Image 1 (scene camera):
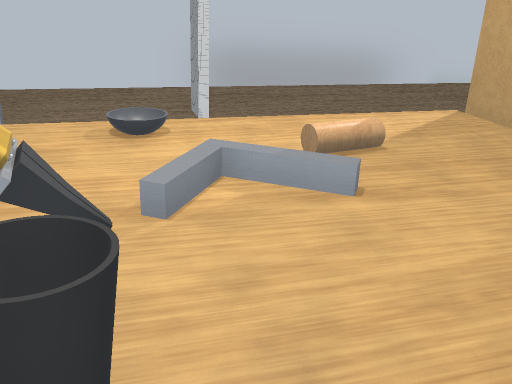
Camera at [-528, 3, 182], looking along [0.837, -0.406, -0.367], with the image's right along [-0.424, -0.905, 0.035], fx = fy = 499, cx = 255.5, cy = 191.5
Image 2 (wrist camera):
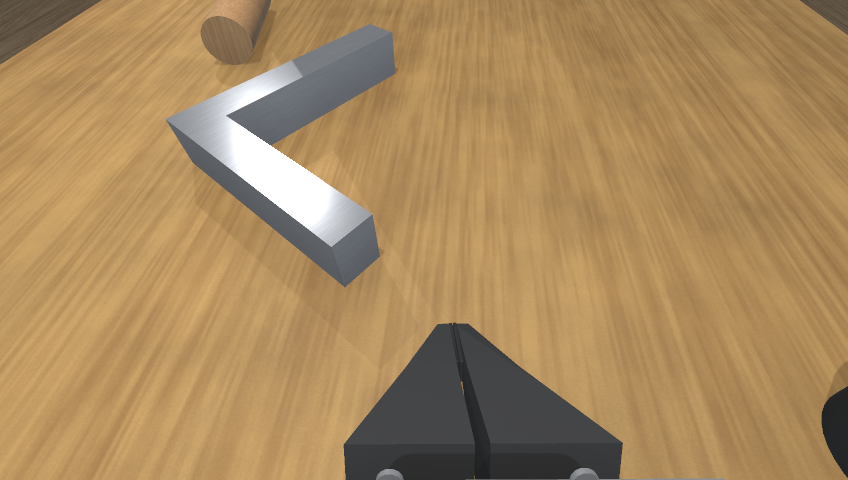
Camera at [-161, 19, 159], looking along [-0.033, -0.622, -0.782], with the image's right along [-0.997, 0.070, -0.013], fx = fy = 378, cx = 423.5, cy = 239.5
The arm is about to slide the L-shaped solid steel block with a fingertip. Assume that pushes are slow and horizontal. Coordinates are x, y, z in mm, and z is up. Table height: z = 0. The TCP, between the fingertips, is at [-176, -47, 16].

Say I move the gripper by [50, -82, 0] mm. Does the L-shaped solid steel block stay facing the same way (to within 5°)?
Yes

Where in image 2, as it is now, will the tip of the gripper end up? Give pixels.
[342, 195]

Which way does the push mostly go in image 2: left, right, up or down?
up

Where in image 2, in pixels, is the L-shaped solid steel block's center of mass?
[293, 128]

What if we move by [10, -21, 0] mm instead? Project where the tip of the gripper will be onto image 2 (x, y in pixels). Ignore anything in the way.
[423, 288]

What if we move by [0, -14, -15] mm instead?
[447, 316]

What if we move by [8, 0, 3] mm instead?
[433, 328]

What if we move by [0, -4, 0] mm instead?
[451, 322]

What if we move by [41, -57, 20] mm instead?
[350, 202]
